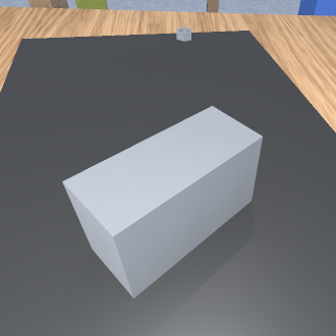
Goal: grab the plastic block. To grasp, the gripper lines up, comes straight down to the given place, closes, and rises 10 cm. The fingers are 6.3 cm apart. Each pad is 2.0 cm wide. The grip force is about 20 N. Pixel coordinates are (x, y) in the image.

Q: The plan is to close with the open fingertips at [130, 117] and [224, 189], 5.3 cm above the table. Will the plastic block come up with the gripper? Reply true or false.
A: false
